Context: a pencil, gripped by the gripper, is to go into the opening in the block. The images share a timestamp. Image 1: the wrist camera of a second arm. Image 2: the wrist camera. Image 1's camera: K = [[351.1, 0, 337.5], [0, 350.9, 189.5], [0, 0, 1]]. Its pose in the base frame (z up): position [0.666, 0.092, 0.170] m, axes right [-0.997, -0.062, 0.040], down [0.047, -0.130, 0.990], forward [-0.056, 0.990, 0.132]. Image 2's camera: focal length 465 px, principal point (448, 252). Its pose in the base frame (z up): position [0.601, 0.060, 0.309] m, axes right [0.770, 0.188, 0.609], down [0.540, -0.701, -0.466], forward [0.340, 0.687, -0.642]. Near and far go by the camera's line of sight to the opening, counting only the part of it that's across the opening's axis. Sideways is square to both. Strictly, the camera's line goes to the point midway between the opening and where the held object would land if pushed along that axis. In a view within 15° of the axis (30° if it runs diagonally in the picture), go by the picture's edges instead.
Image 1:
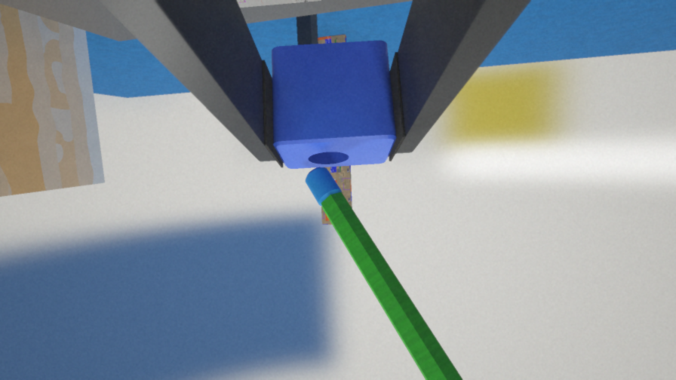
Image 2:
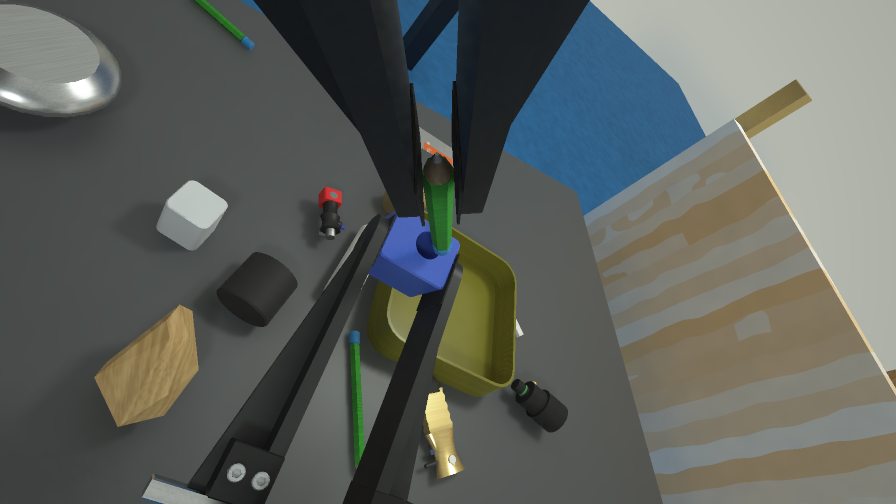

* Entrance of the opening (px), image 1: (328, 158)
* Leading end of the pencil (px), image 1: (315, 173)
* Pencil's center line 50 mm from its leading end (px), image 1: (408, 323)
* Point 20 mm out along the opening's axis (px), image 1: (332, 222)
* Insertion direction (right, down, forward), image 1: [-0.06, -0.98, 0.21]
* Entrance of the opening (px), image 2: (428, 245)
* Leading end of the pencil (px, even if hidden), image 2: (442, 247)
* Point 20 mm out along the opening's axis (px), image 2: (452, 234)
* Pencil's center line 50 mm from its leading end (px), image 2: (440, 219)
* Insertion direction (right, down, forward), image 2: [-0.51, 0.20, 0.84]
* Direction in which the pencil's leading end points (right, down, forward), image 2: [0.00, 0.18, 0.98]
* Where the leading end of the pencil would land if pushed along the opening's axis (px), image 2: (437, 249)
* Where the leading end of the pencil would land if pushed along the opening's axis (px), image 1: (314, 159)

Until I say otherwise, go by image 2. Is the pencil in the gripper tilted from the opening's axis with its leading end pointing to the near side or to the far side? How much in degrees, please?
Far side, 29.0°

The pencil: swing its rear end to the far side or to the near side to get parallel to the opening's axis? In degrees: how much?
Far side, 29.0°

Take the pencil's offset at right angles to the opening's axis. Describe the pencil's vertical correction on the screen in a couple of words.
Move it up

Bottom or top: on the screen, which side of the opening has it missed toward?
bottom

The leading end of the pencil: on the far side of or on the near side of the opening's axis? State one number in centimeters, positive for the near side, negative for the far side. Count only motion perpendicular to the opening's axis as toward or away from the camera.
-0.3

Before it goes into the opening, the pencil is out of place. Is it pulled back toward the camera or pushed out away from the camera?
Pushed out

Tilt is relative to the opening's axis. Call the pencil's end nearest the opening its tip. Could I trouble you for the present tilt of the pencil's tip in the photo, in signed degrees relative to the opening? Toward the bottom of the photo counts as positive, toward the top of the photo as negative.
+10.5°

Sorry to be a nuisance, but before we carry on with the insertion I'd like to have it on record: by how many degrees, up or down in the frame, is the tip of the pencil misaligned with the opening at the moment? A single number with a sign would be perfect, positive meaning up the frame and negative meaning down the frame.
-10.5°
